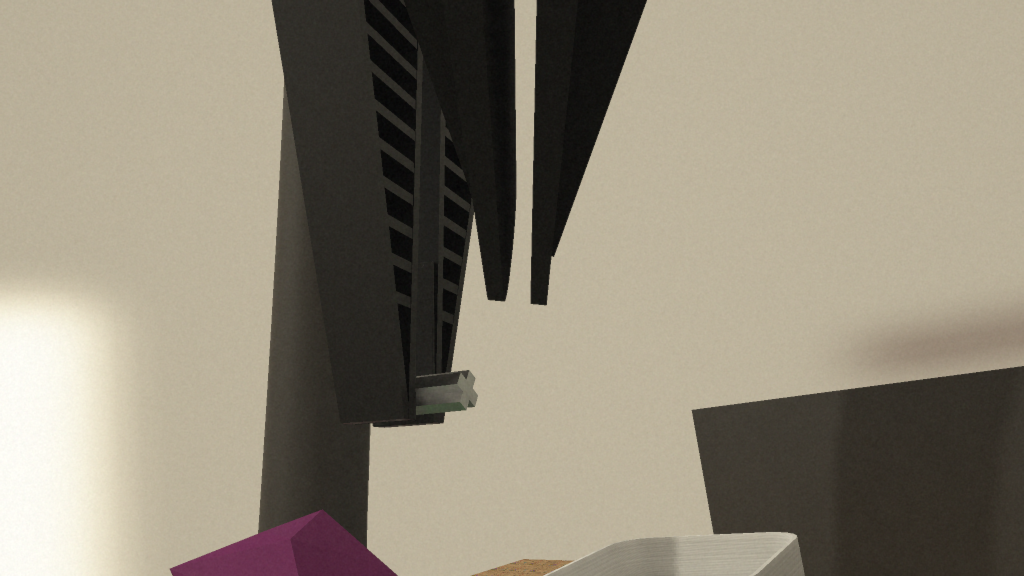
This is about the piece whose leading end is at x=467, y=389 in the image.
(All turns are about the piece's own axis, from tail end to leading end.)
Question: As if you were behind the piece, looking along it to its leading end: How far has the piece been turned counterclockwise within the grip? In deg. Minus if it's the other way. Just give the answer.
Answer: 31
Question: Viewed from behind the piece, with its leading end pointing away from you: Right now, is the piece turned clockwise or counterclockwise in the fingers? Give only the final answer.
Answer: counterclockwise
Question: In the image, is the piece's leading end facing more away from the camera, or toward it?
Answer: toward
